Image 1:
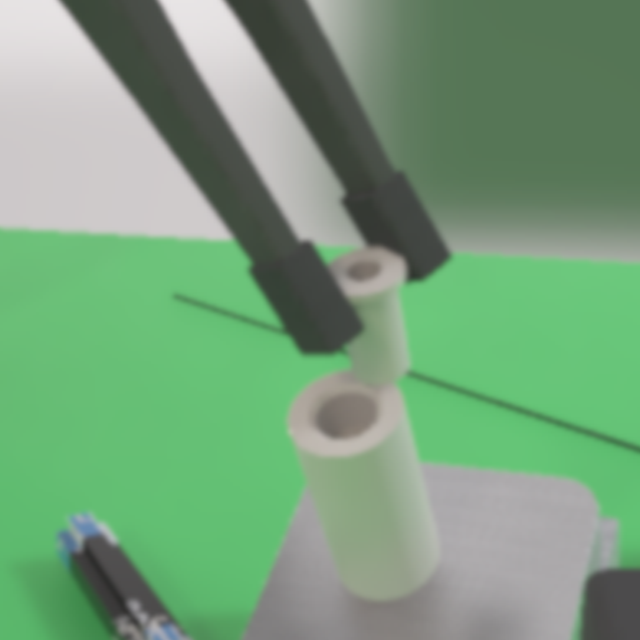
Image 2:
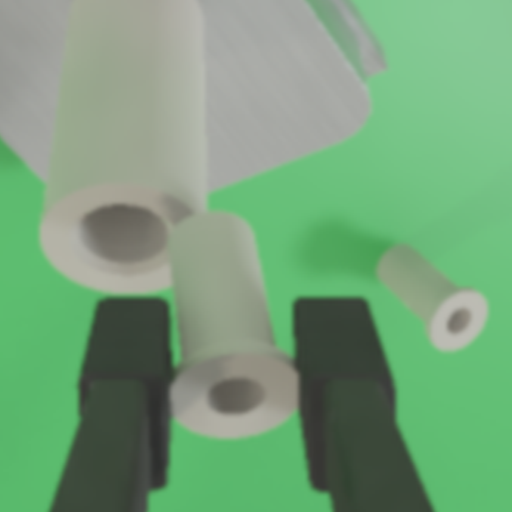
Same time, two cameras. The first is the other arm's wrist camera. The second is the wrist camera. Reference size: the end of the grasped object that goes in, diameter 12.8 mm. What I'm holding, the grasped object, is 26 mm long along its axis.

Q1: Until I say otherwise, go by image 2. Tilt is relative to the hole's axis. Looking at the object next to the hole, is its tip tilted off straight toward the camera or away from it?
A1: Its tip is tilted off away from the camera.
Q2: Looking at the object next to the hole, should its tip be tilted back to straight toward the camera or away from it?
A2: Its tip should be tilted back toward the camera.
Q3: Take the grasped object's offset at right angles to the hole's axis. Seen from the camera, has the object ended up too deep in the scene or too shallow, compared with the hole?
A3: Too shallow
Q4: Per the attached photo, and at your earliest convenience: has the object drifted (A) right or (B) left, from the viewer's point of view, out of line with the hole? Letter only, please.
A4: A
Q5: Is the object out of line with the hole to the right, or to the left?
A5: right
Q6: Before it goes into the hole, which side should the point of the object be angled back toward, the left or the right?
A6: It should be angled back toward the right.
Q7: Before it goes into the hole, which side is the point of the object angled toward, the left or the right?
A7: It's angled toward the left.
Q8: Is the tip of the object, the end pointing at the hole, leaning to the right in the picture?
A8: No
